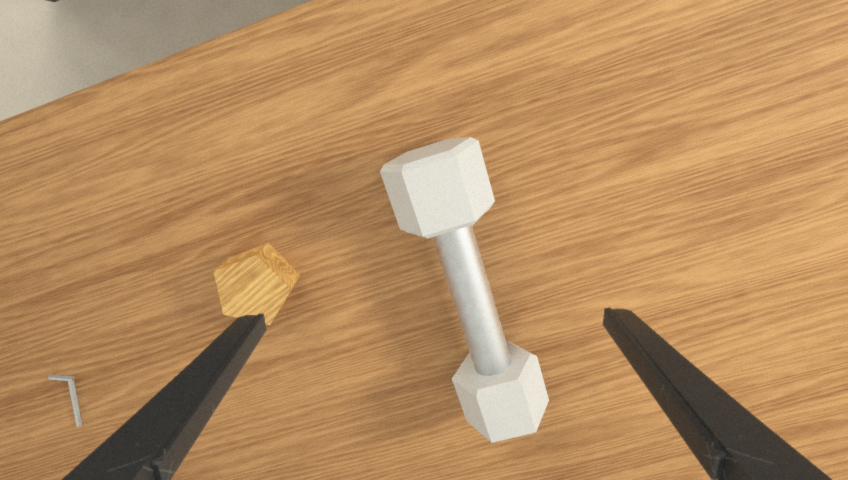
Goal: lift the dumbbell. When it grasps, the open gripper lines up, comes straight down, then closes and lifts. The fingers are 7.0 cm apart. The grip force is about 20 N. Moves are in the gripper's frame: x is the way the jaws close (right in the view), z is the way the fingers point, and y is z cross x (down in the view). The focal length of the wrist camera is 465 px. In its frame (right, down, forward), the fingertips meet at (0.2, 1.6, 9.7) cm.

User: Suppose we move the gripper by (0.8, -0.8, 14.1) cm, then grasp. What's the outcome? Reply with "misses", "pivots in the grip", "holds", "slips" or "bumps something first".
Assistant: misses

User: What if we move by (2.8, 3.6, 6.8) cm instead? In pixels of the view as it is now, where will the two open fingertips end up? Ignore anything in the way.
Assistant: (414, 315) and (604, 312)

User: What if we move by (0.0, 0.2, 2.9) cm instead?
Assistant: (302, 275) and (563, 270)

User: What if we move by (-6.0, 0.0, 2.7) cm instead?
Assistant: (73, 274) and (335, 270)

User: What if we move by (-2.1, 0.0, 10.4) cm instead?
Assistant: (297, 200) and (464, 196)
